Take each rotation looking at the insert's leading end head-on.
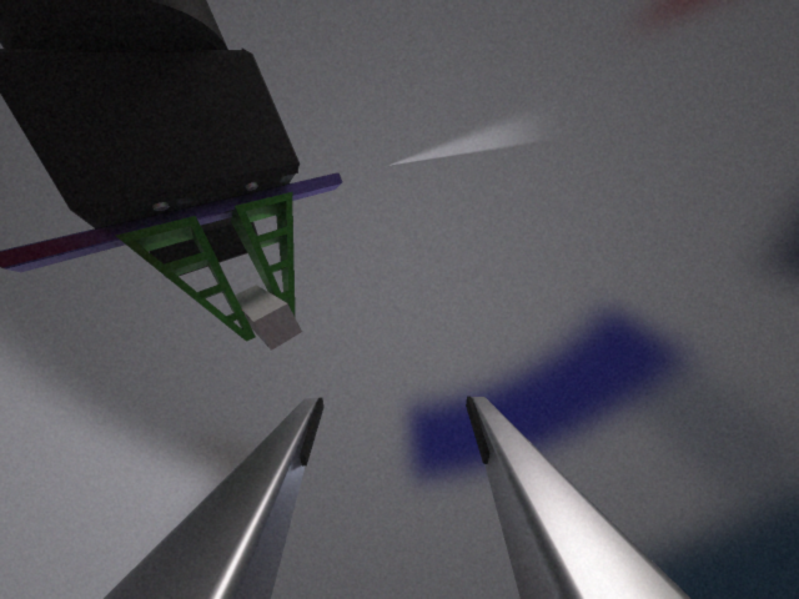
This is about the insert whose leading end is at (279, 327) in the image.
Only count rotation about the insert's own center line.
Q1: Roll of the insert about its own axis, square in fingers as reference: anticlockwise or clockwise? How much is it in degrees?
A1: Anticlockwise, 5°
